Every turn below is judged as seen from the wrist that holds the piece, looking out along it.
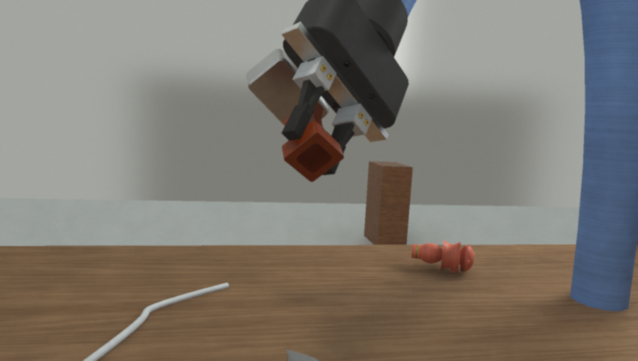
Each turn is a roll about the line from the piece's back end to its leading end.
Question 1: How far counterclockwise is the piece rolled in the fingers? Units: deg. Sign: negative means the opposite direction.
-4

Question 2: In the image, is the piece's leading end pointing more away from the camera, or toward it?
Toward
